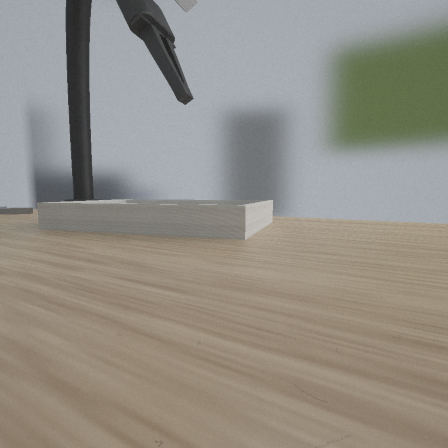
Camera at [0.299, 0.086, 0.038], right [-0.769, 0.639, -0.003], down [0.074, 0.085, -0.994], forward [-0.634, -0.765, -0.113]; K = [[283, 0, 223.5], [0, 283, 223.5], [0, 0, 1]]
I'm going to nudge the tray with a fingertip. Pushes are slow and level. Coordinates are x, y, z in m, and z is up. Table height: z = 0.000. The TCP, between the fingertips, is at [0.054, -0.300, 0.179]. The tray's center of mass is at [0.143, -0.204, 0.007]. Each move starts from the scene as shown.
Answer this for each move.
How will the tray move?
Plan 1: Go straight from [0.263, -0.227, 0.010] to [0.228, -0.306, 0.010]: It slides, and turns clockwise by about 20° (seen from above).
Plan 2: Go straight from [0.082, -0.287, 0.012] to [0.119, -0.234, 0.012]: It slides along with almost no turn.
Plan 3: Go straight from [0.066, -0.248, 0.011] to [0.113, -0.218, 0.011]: It slides along with almost no turn.
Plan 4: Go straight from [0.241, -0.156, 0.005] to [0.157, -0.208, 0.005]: It slides, and turns clockwise by about 15° (seen from above).
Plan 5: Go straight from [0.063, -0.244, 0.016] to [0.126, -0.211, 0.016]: It slides along with almost no turn.
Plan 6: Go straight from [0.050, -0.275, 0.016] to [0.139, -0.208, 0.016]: It slides along with almost no turn.
